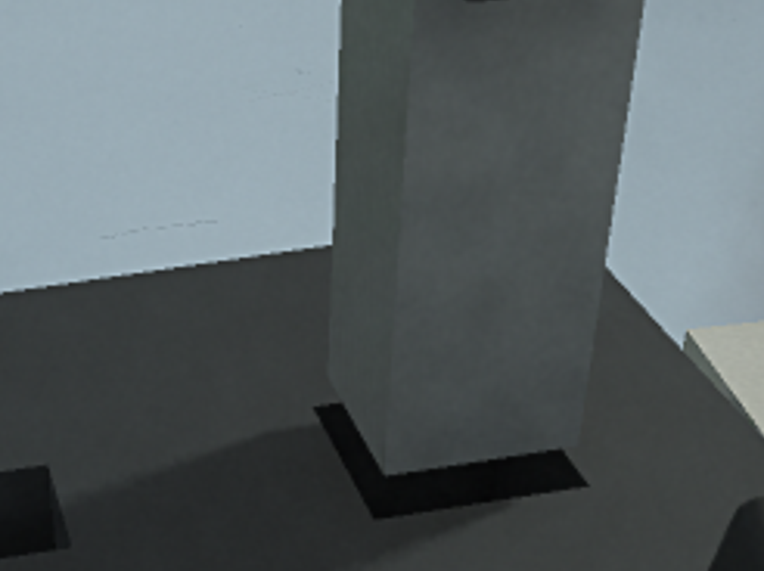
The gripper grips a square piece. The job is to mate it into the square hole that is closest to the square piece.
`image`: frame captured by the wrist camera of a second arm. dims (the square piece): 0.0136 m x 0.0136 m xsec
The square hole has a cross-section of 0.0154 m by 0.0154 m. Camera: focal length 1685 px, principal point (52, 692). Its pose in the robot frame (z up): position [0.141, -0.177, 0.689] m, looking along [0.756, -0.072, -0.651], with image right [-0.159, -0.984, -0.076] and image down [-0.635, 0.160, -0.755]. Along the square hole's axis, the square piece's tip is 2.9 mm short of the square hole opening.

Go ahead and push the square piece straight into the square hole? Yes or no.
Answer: Yes. It's lined up and straight, so slide it straight in.
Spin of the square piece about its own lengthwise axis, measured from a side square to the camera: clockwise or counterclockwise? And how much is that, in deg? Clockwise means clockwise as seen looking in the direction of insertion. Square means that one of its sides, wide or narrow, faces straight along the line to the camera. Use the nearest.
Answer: 22 degrees counterclockwise
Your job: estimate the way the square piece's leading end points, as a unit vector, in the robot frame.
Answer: [0.00, 0.00, -1.00]
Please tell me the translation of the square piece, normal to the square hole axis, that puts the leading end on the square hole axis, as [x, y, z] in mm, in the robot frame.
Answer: [0.0, 0.0, 0.0]
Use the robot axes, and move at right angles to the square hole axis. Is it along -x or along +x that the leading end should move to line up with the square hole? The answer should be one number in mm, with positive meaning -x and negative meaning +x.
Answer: 0
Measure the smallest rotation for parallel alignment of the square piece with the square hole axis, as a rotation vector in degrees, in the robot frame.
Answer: [0, 0, 0]
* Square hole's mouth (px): (445, 444)
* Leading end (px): (448, 409)
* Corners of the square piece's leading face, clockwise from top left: (327, 376), (505, 349), (578, 445), (384, 475)
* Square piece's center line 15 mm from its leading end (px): (465, 211)
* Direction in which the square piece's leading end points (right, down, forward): [0.08, 0.76, 0.65]
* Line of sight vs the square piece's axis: 59 degrees
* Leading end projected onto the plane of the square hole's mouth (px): (445, 444)
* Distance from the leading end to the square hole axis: 0 mm
